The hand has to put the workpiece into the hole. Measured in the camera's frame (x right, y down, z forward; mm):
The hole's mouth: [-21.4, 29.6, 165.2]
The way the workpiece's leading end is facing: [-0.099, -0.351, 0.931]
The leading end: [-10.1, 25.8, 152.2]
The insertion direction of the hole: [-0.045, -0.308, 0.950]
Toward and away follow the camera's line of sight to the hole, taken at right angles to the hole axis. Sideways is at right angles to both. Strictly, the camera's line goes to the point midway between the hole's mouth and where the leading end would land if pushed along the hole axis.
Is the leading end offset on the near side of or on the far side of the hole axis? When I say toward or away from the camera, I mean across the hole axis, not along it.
Near side

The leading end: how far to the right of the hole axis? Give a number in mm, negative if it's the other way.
+10

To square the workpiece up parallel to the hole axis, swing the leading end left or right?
Right
